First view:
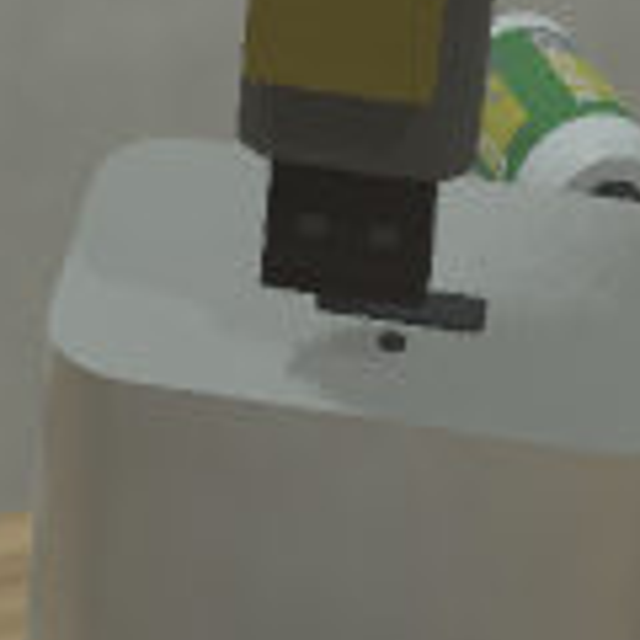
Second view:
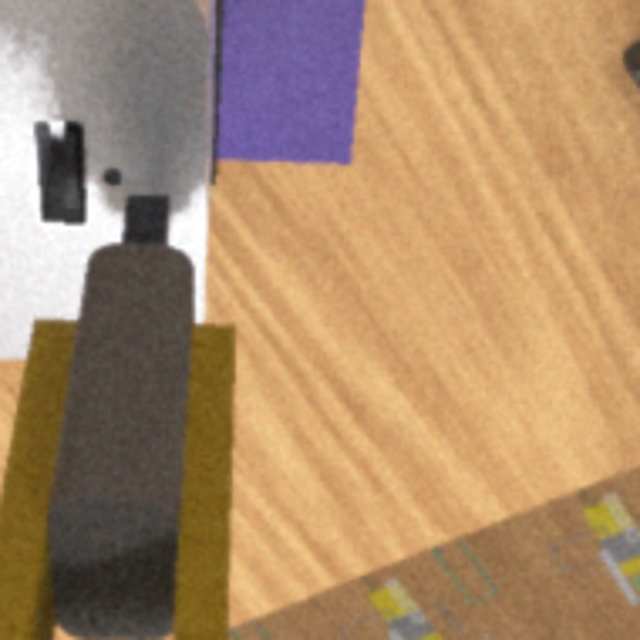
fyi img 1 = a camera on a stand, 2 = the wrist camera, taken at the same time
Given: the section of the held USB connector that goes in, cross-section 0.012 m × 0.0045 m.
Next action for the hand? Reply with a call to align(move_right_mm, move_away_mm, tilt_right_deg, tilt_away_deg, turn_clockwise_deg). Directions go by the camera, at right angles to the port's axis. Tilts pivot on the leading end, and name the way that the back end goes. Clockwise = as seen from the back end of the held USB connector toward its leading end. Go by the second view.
align(-10.0, -2.1, 0, 0, 0)
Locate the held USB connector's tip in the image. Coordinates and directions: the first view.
x=345, y=283
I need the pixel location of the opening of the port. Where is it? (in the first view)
x=400, y=304
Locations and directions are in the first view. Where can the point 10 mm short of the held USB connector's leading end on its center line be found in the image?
x=356, y=161
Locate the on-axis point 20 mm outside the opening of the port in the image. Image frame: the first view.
x=424, y=66
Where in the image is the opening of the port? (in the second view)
x=61, y=174
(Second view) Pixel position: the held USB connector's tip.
x=149, y=243
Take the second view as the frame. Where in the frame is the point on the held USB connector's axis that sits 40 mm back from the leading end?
x=121, y=511
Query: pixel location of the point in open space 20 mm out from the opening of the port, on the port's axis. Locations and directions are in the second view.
x=40, y=285
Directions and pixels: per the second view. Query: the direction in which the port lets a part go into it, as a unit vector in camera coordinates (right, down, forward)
[0.00, -0.66, 0.75]
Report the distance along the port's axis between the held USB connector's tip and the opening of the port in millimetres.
7.0 mm
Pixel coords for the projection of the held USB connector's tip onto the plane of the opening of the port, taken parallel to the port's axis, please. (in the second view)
x=152, y=206
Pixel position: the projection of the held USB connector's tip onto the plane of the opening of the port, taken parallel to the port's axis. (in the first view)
x=337, y=368
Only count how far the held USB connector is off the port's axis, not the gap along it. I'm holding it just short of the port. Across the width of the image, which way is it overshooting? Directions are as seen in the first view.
To the left.
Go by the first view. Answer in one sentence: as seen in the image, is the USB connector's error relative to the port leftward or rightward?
Its error is leftward.
